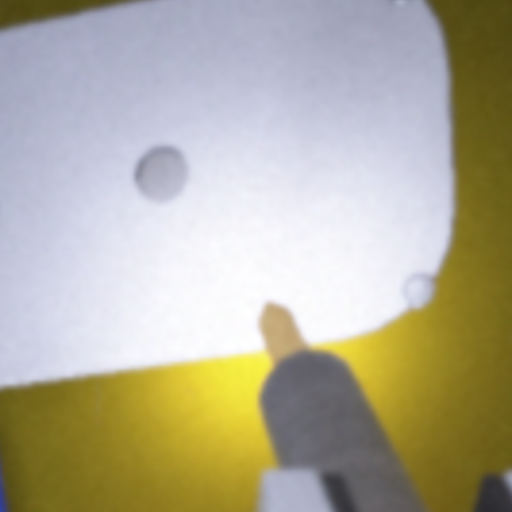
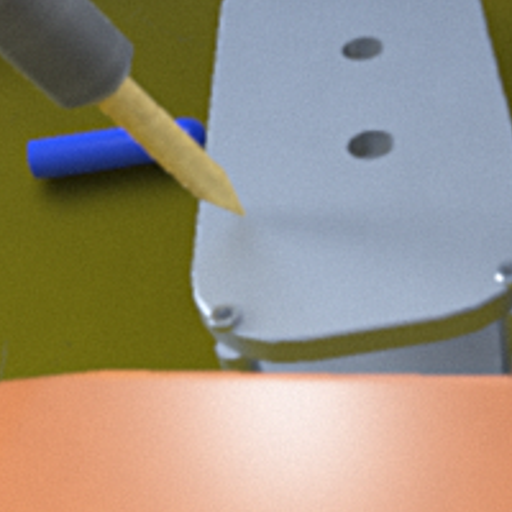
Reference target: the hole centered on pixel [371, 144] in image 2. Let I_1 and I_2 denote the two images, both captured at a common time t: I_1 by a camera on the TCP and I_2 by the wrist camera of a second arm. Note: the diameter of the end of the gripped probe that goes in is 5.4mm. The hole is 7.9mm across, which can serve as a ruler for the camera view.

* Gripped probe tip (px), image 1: [266, 301]
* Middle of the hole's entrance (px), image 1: [162, 174]
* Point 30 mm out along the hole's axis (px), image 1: [137, 139]
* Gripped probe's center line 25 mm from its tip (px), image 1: [295, 368]
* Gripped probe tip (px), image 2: [243, 214]
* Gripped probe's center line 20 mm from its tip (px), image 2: [158, 134]
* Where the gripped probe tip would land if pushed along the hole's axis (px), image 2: [243, 216]
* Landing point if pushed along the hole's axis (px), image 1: [266, 301]

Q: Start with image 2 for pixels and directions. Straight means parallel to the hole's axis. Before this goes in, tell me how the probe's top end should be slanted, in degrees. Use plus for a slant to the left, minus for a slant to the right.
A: -23°

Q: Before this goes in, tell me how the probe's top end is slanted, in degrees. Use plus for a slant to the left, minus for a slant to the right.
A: +23°

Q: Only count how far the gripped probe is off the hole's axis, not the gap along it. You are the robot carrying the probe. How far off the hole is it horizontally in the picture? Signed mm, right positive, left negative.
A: -21.5 mm

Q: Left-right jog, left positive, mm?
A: -21.5 mm

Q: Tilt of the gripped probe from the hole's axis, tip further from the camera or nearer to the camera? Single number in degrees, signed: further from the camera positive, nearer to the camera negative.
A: +4

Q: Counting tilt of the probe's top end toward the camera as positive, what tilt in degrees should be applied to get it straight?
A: -4°

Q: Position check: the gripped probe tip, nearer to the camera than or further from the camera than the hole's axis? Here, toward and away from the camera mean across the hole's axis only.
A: Nearer

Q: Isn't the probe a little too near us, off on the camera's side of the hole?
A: Yes

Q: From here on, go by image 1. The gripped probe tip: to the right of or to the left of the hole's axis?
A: Right

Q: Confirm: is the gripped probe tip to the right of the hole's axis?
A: Yes
